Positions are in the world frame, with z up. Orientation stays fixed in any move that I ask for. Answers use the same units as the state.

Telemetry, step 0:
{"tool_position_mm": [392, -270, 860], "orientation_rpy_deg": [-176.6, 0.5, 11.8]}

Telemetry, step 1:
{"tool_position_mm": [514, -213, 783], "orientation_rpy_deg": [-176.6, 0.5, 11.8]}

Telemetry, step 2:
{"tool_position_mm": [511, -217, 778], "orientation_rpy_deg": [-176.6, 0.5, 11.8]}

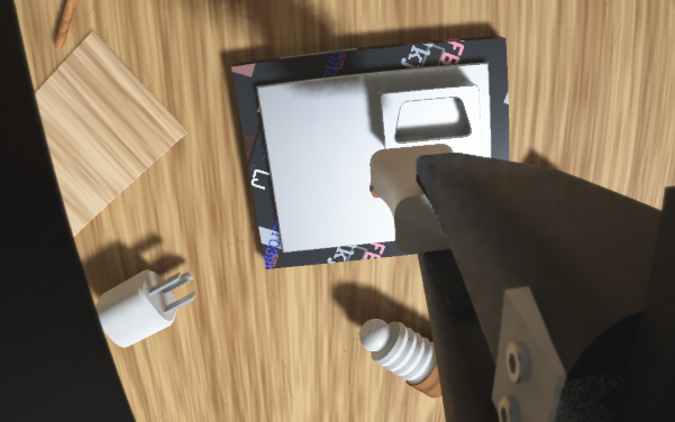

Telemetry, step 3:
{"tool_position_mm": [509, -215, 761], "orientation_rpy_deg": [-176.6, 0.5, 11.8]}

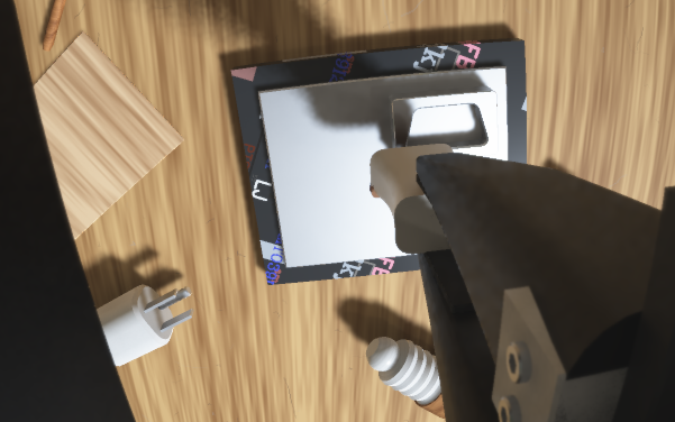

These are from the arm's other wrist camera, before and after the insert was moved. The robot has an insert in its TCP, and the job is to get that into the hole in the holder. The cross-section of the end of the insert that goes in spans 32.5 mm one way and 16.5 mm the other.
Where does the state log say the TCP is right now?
[509, -215, 761]
